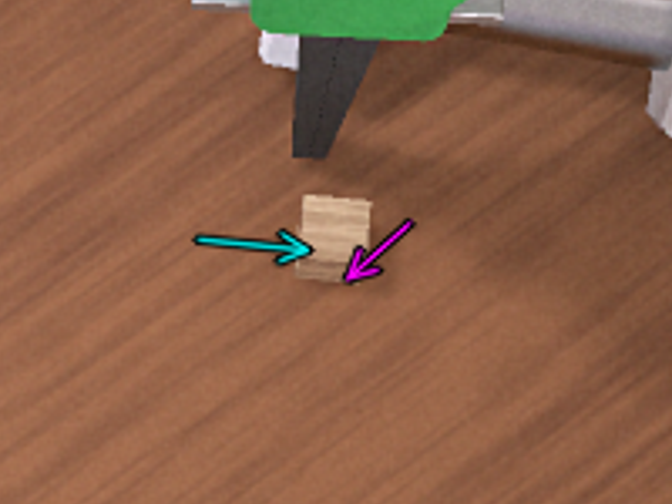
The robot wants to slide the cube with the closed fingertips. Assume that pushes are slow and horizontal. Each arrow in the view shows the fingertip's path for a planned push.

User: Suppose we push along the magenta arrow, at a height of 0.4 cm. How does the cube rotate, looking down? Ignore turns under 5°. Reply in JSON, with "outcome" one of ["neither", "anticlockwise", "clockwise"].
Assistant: {"outcome": "clockwise"}
